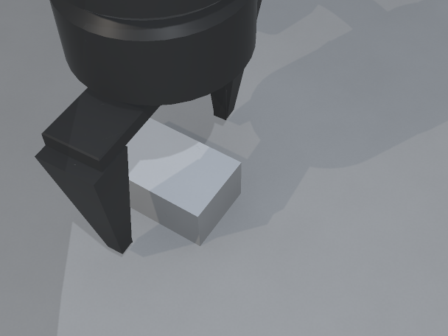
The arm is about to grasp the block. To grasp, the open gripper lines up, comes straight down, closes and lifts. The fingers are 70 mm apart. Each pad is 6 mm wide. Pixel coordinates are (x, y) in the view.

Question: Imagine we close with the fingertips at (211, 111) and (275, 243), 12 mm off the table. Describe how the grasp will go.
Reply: A finger catches its edge, and pushes it aside.
